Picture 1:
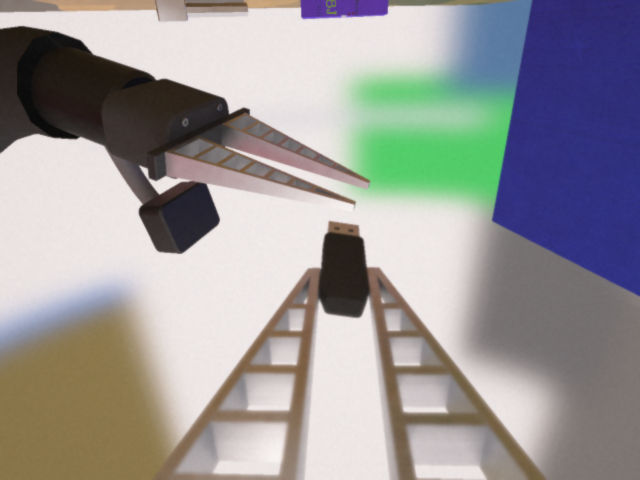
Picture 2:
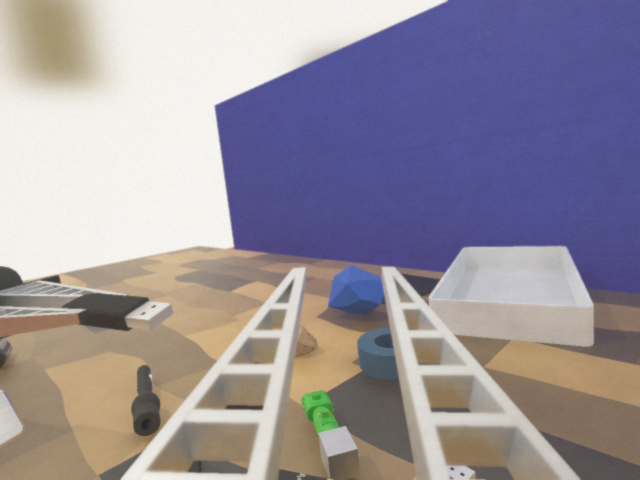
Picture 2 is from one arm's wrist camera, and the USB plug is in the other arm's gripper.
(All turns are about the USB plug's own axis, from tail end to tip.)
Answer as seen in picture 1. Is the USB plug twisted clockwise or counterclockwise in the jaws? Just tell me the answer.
clockwise
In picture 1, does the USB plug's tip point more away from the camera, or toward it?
away
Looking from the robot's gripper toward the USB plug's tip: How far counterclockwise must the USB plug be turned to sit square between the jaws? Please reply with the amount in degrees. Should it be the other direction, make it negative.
11
